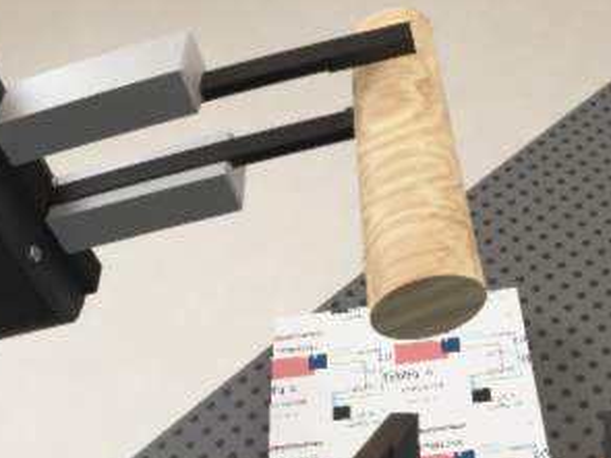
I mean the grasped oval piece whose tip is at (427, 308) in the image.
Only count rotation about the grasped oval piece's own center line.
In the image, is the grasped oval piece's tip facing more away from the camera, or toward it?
Toward
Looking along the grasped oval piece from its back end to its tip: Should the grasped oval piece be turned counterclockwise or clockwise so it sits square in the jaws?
Counterclockwise
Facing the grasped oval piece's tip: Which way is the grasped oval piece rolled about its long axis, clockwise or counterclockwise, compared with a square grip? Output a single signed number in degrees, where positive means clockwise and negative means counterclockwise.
-10.4
